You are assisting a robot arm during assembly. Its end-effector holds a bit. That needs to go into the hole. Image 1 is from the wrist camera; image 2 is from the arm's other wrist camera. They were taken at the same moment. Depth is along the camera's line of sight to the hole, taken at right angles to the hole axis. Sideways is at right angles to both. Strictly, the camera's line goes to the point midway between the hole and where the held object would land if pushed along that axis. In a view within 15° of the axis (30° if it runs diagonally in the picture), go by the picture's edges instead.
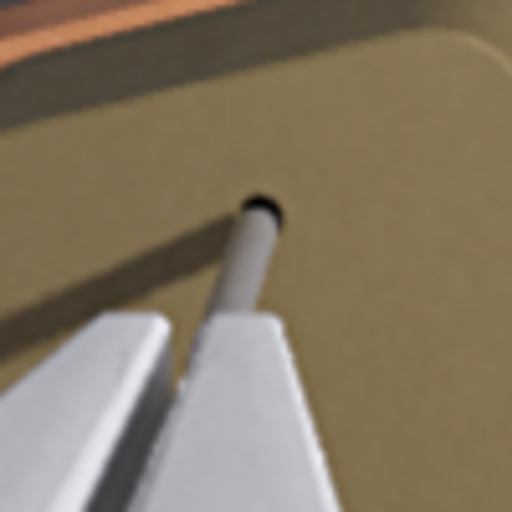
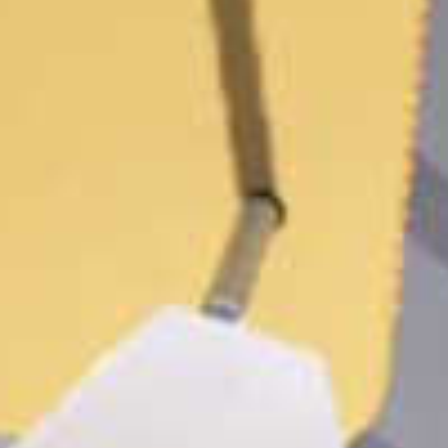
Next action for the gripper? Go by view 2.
Swing the bit's tail end 5° right and 2° to the far side, pivoting on its leading end. Then slide it straight in.
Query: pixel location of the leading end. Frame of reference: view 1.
(255, 228)
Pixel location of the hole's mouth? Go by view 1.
(258, 218)
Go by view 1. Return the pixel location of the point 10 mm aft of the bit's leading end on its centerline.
(241, 272)
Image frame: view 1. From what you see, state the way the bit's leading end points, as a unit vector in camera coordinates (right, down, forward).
[0.00, -0.28, 0.96]
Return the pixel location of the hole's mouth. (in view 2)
(263, 211)
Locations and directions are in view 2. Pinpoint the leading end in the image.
(257, 215)
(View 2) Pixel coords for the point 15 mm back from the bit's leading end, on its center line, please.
(235, 277)
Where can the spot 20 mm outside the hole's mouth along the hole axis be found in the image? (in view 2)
(252, 306)
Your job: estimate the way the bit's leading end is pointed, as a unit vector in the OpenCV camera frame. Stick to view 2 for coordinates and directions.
[0.00, -0.28, 0.96]
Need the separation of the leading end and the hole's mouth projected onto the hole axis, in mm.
1.3
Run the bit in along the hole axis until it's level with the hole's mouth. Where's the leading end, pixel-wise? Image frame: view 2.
(258, 209)
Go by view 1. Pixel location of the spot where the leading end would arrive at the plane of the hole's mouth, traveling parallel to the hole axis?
(257, 223)
